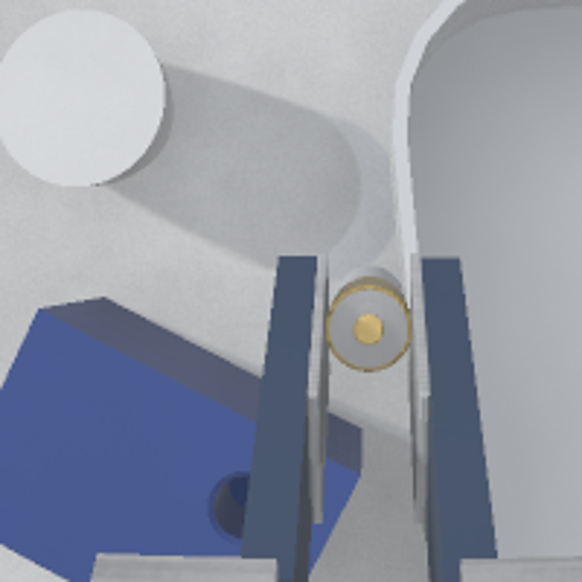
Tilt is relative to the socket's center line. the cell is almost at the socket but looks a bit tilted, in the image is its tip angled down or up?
its tip is angled up.

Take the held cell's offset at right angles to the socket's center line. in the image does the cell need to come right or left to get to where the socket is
left

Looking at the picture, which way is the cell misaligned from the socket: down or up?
Up

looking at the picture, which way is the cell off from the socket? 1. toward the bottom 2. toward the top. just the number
2
